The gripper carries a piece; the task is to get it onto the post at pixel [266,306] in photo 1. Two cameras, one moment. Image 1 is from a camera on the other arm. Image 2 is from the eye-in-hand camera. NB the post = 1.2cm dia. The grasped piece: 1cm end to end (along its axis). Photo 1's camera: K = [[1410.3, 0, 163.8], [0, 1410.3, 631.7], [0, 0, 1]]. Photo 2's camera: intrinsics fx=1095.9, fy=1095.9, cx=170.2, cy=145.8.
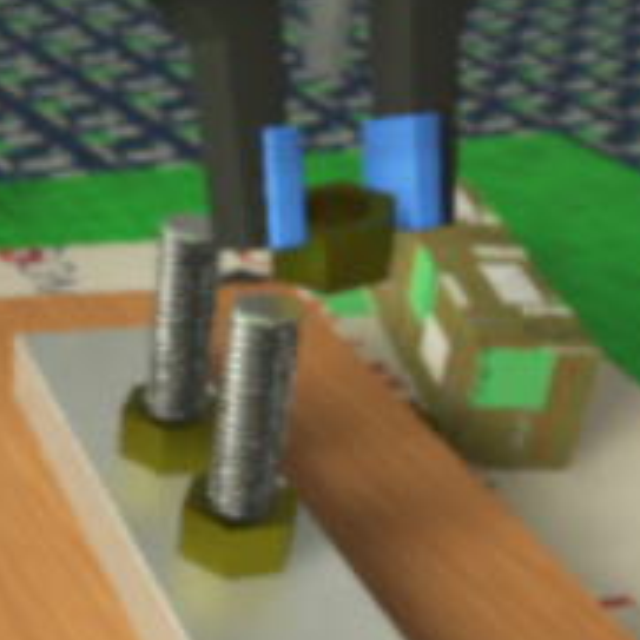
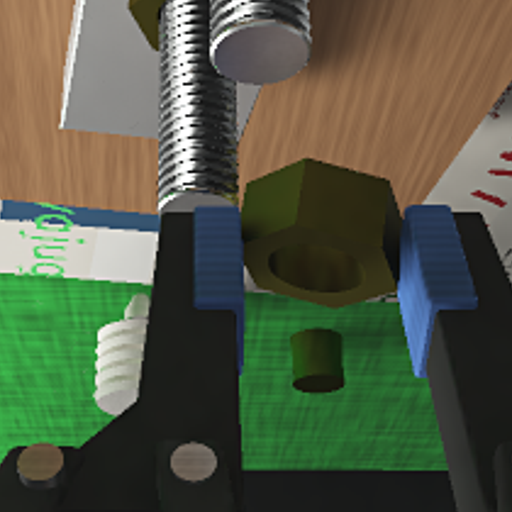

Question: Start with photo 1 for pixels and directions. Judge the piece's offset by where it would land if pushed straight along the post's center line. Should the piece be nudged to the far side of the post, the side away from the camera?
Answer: No
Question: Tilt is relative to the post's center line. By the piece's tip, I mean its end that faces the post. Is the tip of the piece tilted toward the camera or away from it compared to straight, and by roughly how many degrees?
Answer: Away from the camera, 7°
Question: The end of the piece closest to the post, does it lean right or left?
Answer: It leans right.
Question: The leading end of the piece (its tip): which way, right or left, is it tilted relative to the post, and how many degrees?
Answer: Right, 9°
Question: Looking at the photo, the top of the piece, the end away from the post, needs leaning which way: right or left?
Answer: right
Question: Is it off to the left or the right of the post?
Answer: right
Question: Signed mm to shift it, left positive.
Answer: 9.8 mm
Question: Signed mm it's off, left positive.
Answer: -9.8 mm
